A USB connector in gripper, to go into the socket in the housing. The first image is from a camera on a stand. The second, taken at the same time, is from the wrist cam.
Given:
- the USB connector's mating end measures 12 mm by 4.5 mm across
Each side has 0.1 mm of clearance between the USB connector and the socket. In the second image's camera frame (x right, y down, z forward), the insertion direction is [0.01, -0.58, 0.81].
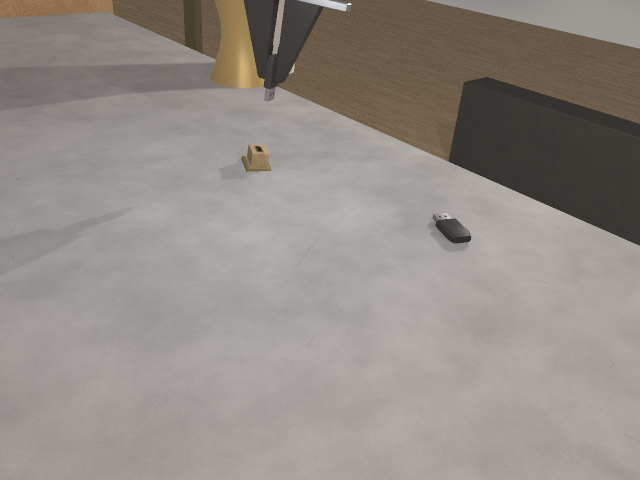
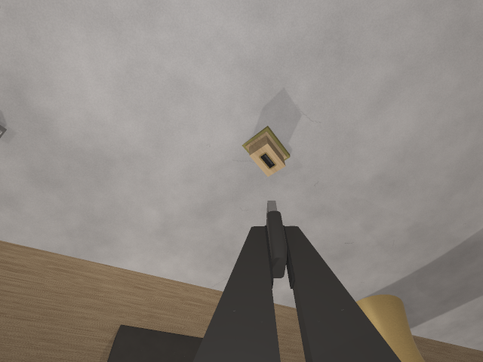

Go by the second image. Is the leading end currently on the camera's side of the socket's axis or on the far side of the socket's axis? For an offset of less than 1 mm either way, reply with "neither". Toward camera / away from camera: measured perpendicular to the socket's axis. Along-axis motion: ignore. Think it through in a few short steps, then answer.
The second image: leading end at (270, 208), socket at (267, 160)
The first image: leading end at (268, 99), socket at (258, 149)
Let g be the gap along the axis, d the offset away from the second image's camera, and s the offset to the right in the second image
s ≈ -2.2 mm
In the second image it looks 26.8 mm out along the axis: 0.52 g + 0.85 d + 0.01 s = 26.8
In the first image it looks 44.9 mm out along the axis: 0.93 g + 0.35 d + 0.09 s = 44.9
Solving: g = 47.6 mm, d = 2.5 mm
Answer: far side
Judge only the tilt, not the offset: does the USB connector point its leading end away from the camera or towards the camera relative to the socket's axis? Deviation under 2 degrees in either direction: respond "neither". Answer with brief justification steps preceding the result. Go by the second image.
If it were straight, the USB connector would be seen about 42° from end-on
It's seen about 42° from end-on
Its back end leans 42 - 42 = 0°
Answer: neither
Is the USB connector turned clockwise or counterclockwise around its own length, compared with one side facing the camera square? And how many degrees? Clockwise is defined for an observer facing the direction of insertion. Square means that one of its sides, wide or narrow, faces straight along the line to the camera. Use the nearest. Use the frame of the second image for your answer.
9 degrees clockwise
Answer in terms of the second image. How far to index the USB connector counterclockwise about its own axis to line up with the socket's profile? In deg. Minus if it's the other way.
38
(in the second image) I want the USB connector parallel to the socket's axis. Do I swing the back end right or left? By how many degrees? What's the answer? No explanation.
0 degrees
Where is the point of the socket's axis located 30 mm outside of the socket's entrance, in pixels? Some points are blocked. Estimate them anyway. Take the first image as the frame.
(263, 118)
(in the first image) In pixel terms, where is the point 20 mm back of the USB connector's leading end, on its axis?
(272, 77)
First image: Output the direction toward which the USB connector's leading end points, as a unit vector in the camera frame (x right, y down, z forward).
[-0.18, 0.86, 0.48]
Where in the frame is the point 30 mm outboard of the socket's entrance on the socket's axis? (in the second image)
(271, 186)
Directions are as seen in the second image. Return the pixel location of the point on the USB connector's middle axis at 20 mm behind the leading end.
(274, 235)
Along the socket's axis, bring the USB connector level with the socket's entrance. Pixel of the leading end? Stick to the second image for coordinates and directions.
(265, 164)
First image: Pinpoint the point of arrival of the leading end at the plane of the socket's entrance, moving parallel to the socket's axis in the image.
(261, 148)
